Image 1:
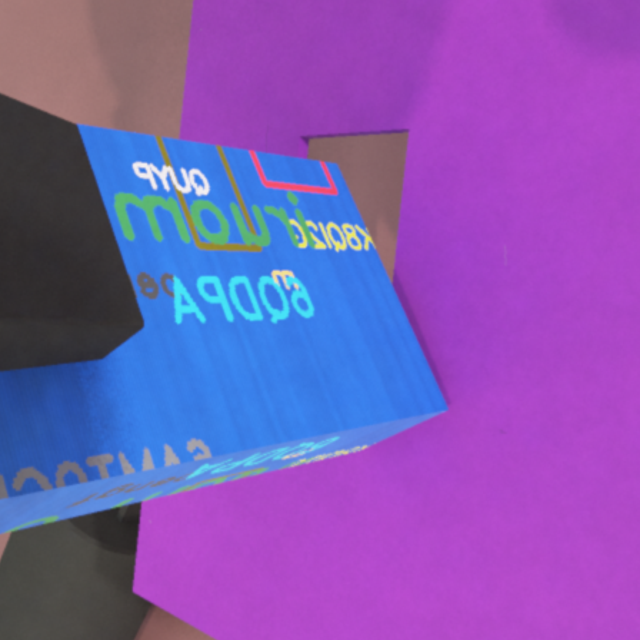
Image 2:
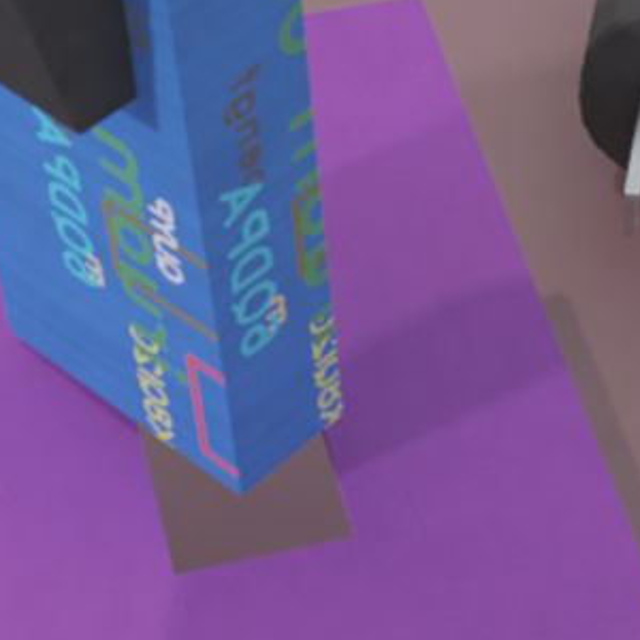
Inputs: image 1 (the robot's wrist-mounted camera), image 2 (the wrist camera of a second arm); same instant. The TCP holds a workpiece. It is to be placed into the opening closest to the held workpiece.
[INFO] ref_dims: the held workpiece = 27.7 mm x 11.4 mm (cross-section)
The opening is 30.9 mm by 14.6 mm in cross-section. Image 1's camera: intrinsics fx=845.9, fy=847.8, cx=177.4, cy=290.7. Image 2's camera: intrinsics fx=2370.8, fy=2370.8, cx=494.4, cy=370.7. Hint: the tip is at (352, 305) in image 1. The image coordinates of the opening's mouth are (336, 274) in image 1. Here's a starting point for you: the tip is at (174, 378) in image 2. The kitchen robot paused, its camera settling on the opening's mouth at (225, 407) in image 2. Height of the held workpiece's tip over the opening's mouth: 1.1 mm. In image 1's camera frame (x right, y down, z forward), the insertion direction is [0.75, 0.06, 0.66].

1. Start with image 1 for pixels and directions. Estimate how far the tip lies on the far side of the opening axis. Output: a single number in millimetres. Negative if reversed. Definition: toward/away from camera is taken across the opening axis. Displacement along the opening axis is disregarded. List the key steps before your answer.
Image 1: tip at (352, 305), opening at (336, 274)
Image 2: tip at (174, 378), opening at (225, 407)
Let g be the gap along the axis, d the offset away from image 1's camera, and s the offset downward in image 1
s ≈ 3.1 mm
In image 1 it looks -2.1 mm out along the axis: 0.62 g + 0.79 d - 0.02 s = -2.1
In image 2 it looks -3.9 mm across the axis (right is positive): 0.99 d - 0.13 s = -3.9
Solving: g = 1.2 mm, d = -3.5 mm
=> -3.5

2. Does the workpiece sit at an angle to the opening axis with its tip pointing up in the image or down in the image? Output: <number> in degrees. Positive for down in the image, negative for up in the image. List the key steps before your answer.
Tip at (352, 305)
20 mm back along its center line: (219, 310)
If it were straight, that would be at (216, 294)
The difference has a component of 15.2 px down in the image
At about 11.25 px/mm, that's 15.2 / 11.25 = 1.4 mm
Its back end leans asin(1.4 / 20) = 4° that way, so its tip points up in the image
=> -4

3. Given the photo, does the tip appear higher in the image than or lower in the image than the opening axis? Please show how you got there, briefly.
Tip at (352, 305), opening at (336, 274)
Gap along the axis ≈ 1.1 mm
Pushed straight in, it lands at (359, 306)
Its miss has a component of 29.2 px down in the image
Scale that way ≈ 9.34 px/mm
Offset = 29.2 / 9.34 = 3.1 mm
=> Lower

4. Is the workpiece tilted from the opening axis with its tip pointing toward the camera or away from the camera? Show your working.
If it were straight, the workpiece would be seen about 37° from end-on
It's seen about 36° from end-on
Its back end leans 37 - 36 = 1° toward the camera, so its tip points away from the camera
=> Away

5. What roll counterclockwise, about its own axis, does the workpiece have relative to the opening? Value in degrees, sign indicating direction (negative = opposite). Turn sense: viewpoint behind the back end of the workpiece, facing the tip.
32

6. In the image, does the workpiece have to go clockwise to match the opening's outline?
Yes.

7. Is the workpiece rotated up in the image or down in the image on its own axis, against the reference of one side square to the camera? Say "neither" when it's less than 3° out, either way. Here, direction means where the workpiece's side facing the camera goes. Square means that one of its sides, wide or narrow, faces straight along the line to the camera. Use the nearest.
Up
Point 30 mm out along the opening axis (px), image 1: (116, 248)
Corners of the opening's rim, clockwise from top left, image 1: (299, 136), (409, 128), (376, 429), (271, 402)
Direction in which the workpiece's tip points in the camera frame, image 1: [0.74, -0.01, 0.68]
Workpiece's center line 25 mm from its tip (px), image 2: (135, 151)
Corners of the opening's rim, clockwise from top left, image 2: (104, 288), (271, 256), (356, 535), (174, 575)
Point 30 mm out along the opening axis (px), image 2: (200, 148)
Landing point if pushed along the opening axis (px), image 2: (175, 387)

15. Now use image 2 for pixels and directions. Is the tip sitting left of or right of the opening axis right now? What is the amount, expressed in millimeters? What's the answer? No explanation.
Left, 3.9 mm

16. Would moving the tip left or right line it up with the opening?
Right
